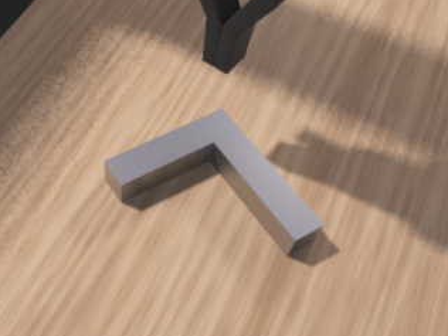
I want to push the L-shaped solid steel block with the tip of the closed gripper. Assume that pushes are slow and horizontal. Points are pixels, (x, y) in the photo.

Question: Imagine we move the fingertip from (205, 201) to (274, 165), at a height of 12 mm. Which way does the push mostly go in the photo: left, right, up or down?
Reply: right

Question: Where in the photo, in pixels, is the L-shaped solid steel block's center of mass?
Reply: (215, 172)

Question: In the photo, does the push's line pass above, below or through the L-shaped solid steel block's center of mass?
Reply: Below it

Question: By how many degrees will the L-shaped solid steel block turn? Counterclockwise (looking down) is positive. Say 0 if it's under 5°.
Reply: 21
